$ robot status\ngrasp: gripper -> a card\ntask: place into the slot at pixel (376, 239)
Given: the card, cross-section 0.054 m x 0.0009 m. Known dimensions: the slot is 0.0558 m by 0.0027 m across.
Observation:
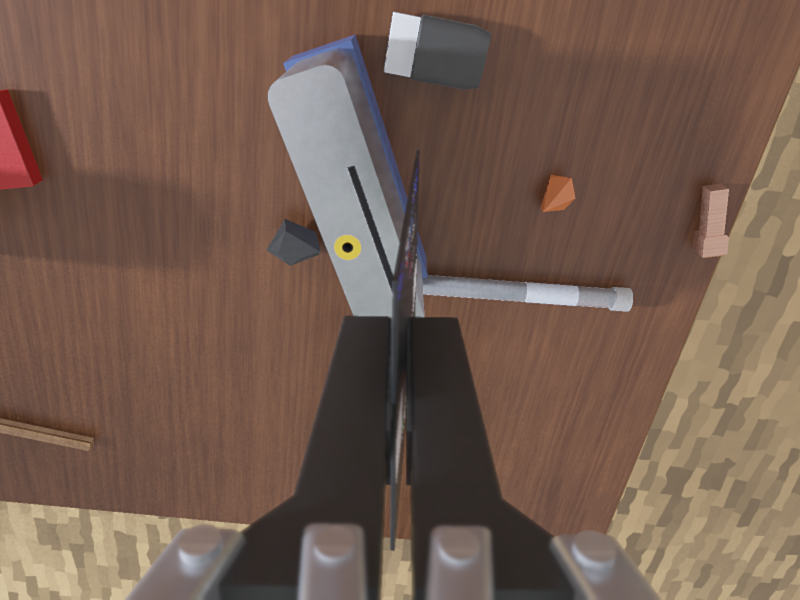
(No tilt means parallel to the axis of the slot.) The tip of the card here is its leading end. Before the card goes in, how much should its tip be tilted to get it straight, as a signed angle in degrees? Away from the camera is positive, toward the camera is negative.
-2°

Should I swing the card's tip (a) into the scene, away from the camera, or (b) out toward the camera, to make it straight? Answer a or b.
b

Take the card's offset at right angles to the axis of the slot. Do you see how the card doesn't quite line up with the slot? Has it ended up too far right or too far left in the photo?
It's ended up too far right.

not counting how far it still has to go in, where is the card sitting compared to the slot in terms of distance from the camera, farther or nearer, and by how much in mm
nearer, 16.8 mm

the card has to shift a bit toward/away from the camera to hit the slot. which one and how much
away, 16.8 mm

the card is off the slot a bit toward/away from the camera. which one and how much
toward, 16.8 mm

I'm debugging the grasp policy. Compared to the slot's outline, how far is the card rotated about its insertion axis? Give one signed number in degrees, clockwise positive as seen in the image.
18°

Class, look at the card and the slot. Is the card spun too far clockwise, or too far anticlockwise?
clockwise

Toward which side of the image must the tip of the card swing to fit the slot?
Left

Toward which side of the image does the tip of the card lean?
Right

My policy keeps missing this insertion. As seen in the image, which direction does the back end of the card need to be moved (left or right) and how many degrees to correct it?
Right, 4 degrees
